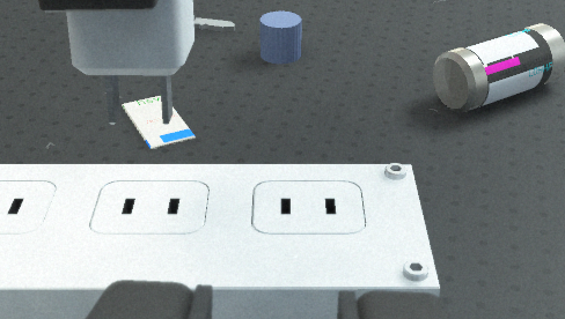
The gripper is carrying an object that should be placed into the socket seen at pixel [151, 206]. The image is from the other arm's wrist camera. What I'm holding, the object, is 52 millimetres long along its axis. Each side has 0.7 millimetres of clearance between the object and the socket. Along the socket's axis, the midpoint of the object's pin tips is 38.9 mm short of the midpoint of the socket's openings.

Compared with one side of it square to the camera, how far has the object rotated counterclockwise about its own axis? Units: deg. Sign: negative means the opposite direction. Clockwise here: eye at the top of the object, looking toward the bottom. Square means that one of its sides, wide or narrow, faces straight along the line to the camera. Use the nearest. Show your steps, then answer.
Across its bottom, its midline runs from (112, 119) to (171, 120)
Square to the camera, that would run from (111, 122) to (171, 117)
So it's rolled about 12° clockwise
Answer: -12
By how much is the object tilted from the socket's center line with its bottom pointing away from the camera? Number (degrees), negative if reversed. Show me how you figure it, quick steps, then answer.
If it were straight, the object would be seen about 60° from end-on
It's seen about 68° from end-on
Its top leans 68 - 60 = 8° away from the camera, so its bottom points towards the camera
Answer: -8
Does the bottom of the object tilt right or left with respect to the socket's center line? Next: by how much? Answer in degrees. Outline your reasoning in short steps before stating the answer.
Bottom at (141, 119)
20 mm back along its center line: (135, 39)
If it were straight, that would be at (133, 44)
The difference has a component of 2.1 px right
At about 4.44 px/mm, that's 2.1 / 4.44 = 0.5 mm
Its top leans asin(0.5 / 20) = 1° that way, so its bottom points left
Answer: 1 degree left
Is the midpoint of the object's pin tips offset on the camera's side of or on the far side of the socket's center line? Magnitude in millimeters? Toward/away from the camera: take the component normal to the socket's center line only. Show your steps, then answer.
Bottom at (141, 119), socket at (151, 206)
Gap along the axis ≈ 38.9 mm
Pushed straight in, it lands at (154, 246)
Its miss has a component of 40.2 px towards the camera
Scale that way ≈ 2.23 px/mm
Offset = 40.2 / 2.23 = 18.0 mm
Answer: 18.0 mm to the camera's side
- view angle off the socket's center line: 54 degrees
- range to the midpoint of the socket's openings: 24.0 cm
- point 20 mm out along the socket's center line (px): (145, 146)
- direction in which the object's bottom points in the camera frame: [0.00, 0.92, 0.40]
